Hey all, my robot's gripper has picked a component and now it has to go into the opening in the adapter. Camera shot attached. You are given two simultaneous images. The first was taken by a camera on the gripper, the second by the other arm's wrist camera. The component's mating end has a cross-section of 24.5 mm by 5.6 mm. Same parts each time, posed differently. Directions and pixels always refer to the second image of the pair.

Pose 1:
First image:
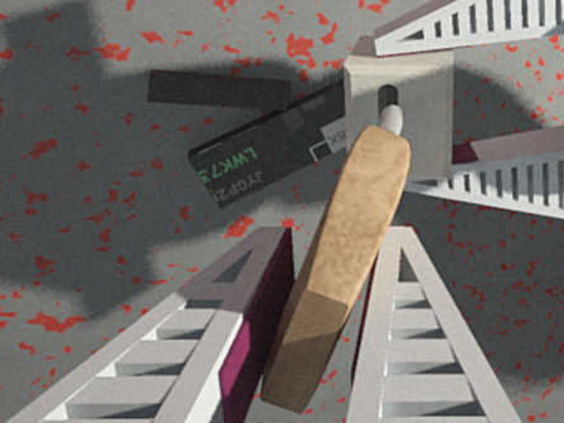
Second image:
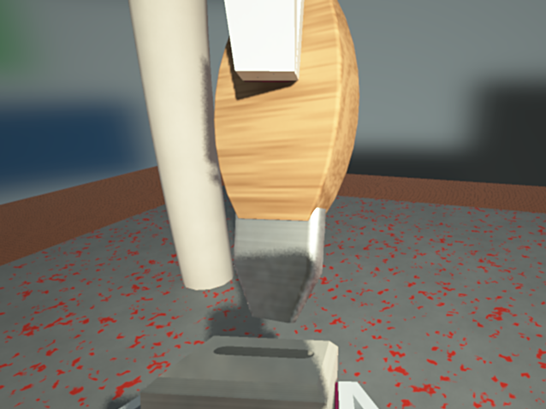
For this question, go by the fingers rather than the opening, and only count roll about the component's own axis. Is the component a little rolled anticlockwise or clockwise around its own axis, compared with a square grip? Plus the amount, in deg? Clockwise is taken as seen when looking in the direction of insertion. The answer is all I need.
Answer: Clockwise, 22 deg
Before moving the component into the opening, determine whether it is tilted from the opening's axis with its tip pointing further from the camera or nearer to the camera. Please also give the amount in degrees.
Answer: Nearer, 2 deg
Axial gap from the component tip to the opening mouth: 8.6 mm

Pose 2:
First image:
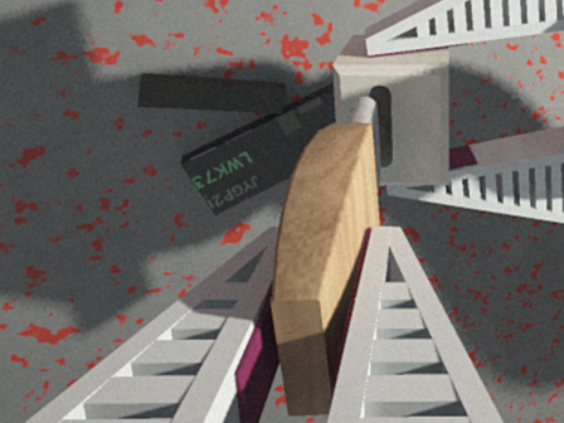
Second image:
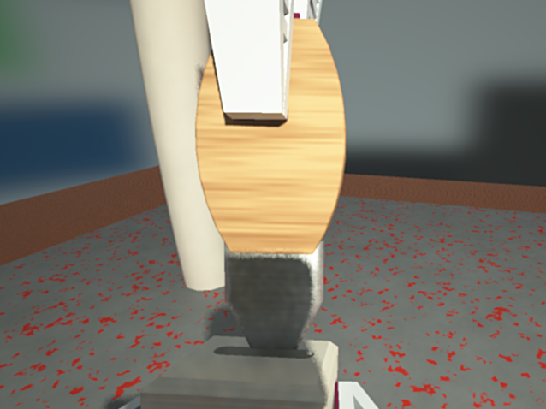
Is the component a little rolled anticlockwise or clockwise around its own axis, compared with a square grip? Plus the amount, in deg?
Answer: Anticlockwise, 3 deg
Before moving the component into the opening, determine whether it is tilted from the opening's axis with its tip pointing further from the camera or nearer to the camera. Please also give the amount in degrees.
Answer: 0 deg
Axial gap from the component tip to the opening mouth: 0.6 mm
